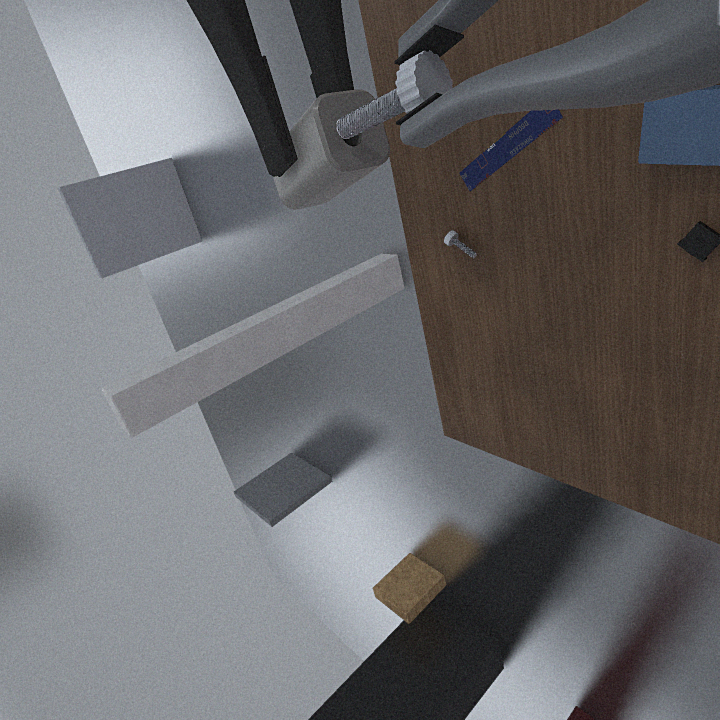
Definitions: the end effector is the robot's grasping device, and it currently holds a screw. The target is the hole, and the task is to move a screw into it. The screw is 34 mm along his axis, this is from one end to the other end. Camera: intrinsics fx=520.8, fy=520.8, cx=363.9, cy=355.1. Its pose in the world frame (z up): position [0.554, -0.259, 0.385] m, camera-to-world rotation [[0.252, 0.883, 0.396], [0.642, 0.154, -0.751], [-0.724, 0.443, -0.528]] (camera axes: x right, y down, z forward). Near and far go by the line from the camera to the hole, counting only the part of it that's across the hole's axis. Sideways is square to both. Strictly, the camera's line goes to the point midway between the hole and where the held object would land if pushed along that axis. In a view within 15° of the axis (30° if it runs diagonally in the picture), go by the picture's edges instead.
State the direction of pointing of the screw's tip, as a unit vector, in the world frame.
[0.13, -0.99, 0.10]
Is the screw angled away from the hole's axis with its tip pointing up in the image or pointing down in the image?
Up
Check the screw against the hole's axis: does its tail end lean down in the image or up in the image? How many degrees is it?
Down, 11°
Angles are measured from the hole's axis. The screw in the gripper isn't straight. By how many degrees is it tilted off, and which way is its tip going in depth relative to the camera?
11°, tip toward the camera
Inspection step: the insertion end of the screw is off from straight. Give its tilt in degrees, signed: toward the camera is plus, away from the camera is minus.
11°
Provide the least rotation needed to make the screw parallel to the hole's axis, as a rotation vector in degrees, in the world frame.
[14, 2, 7]
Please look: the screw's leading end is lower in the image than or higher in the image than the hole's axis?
Higher
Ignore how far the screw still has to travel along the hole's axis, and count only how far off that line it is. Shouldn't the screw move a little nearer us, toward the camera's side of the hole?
No
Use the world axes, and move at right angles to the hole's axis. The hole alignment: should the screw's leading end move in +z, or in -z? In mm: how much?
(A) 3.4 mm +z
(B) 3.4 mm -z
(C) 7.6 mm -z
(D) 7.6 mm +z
B
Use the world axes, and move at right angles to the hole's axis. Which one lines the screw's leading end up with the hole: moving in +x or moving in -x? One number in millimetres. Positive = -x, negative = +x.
-1.5
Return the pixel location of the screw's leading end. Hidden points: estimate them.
(343, 128)
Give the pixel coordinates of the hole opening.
(351, 134)
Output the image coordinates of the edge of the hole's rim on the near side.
(344, 141)
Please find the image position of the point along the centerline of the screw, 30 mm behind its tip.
(423, 88)
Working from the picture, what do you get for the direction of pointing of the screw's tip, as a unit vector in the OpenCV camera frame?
[-0.67, 0.00, 0.74]
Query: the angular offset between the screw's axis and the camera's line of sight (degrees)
45°
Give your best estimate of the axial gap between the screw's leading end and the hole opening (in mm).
2.6 mm
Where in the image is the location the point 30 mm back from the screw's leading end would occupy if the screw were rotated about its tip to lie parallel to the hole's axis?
(396, 78)
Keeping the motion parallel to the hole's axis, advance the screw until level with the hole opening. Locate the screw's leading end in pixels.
(340, 132)
